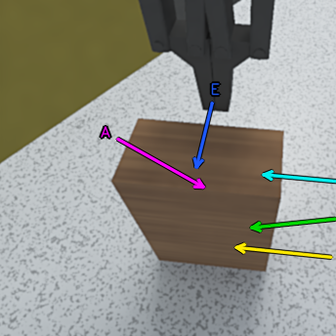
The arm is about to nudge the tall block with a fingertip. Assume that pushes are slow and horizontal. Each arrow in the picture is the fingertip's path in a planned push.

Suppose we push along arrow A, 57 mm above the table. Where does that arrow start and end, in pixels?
From [118, 139] to [203, 187]

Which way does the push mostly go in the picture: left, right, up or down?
right

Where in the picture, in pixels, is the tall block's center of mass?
[211, 206]

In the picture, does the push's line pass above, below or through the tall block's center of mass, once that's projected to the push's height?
Through it

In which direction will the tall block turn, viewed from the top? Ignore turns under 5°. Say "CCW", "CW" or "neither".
neither
